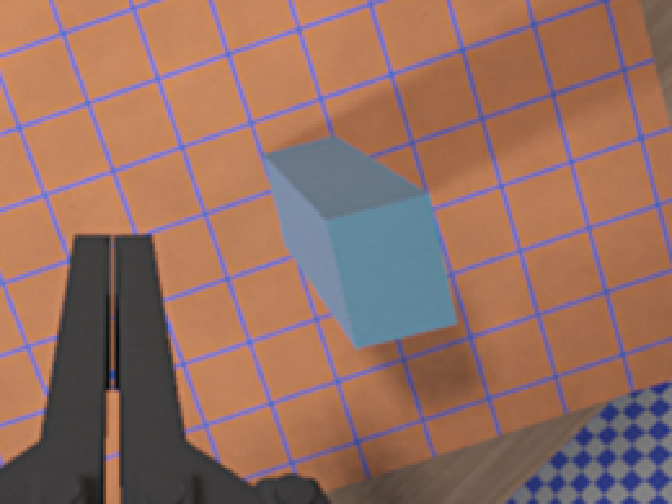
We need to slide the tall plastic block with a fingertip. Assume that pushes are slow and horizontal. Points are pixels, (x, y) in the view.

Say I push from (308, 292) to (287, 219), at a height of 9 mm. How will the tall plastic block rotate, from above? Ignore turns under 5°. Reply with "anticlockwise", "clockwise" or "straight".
clockwise
